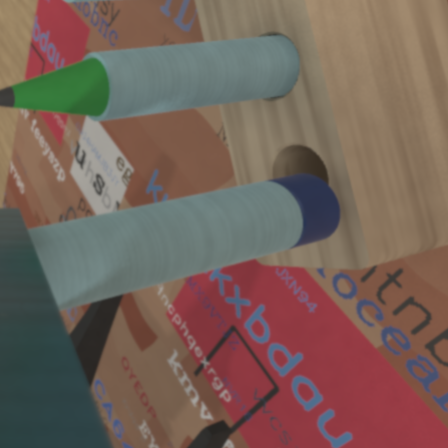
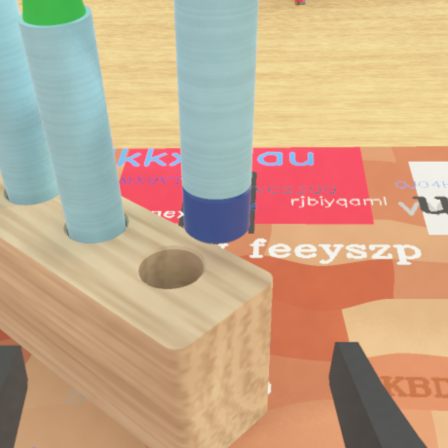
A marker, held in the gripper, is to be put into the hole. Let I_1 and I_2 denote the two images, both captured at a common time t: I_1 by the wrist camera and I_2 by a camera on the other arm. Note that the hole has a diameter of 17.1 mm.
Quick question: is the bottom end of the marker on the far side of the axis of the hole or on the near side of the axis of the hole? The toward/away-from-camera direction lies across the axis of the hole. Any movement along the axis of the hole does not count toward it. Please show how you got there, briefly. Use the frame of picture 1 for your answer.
Picture 1: leading end at [310, 206], hole at [296, 177]
Picture 2: leading end at [216, 228], hole at [170, 266]
Let g be the gap along the axis, d the offset away from picture 1's camera, and s the offset downward in picture 1
s ≈ 7.8 mm
In picture 1 it looks -1.0 mm out along the axis: 0.68 g + 0.73 d - 0.03 s = -1.0
In picture 2 it looks 8.3 mm out along the axis: 0.8 g - 0.43 d - 0.42 s = 8.3
Solving: g = 9.3 mm, d = -9.7 mm
So: near side
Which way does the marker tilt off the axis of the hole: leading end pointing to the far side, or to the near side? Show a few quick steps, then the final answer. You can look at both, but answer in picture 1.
Leading end at [310, 206]
50 mm back along its center line: [134, 247]
If it were straight, that would be at [129, 247]
The difference has a component of 4.9 px to the near side
At about 2.5 px/mm, that's 4.9 / 2.5 = 2.0 mm
Its tail end leans asin(2.0 / 50) = 2° that way, so its leading end points to the far side
So: far side
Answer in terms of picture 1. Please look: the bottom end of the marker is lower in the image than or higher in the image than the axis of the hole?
lower
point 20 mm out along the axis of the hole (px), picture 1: [236, 189]
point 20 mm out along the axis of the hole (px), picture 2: [163, 197]
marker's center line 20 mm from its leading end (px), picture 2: [216, 151]
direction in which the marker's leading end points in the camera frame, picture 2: [0.03, 0.70, 0.71]
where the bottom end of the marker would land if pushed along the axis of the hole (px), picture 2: [217, 258]
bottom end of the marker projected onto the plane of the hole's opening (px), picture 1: [338, 200]
